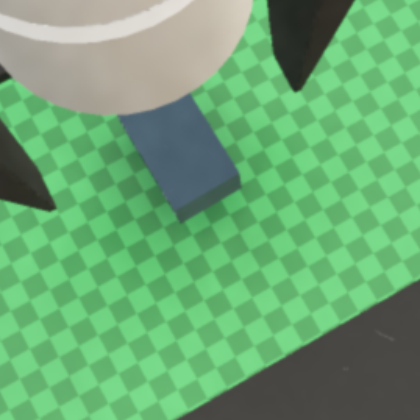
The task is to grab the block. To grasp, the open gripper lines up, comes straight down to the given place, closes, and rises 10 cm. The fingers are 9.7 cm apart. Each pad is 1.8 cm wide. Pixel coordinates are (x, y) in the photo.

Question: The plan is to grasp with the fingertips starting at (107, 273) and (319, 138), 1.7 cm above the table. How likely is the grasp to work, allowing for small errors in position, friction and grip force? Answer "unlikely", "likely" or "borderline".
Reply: likely
